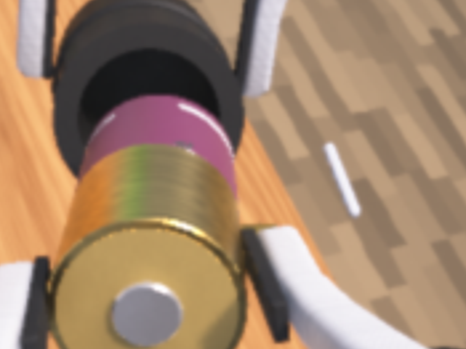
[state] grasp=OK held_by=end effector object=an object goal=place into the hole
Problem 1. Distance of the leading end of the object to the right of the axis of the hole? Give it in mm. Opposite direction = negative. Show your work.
Leading end at (159, 165), hole at (149, 119)
Gap along the axis ≈ 22.1 mm
Pushed straight in, it lands at (153, 134)
Its miss has a component of 3.4 px to the right
Scale that way ≈ 5.12 px/mm
Offset = 3.4 / 5.12 = 0.7 mm
Answer: +0.7
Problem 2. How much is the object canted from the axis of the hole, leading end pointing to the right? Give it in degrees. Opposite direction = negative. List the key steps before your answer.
Leading end at (159, 165)
50 mm back along its center line: (147, 311)
If it were straight, that would be at (182, 272)
The difference has a component of 35.9 px to the left
At about 7.87 px/mm, that's 35.9 / 7.87 = 4.6 mm
Its back end leans asin(4.6 / 50) = 5° that way, so its leading end points to the right
Answer: +5
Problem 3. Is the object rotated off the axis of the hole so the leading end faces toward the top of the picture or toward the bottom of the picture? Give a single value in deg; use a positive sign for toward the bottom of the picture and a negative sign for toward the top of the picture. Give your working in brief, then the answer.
Leading end at (159, 165)
50 mm back along its center line: (147, 311)
If it were straight, that would be at (182, 272)
The difference has a component of 39.4 px toward the bottom of the picture
At about 7.31 px/mm, that's 39.4 / 7.31 = 5.4 mm
Its back end leans asin(5.4 / 50) = 6° that way, so its leading end points toward the top of the picture
Answer: -6
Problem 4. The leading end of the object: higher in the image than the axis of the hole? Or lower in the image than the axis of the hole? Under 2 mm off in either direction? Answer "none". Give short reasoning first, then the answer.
Leading end at (159, 165), hole at (149, 119)
Gap along the axis ≈ 22.1 mm
Pushed straight in, it lands at (153, 134)
Its miss has a component of 15.9 px toward the bottom of the picture
Scale that way ≈ 4.97 px/mm
Offset = 15.9 / 4.97 = 3.2 mm
Answer: lower
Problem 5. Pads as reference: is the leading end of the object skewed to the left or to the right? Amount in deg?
right, 6°
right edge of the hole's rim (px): (220, 117)
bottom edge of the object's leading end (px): (161, 232)
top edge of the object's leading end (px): (158, 94)
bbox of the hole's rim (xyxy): [77, 48, 220, 187]
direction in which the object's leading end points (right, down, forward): [-0.03, -0.36, 0.93]
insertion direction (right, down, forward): [-0.12, -0.26, 0.96]
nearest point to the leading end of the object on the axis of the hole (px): (155, 147)
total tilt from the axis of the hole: 8°
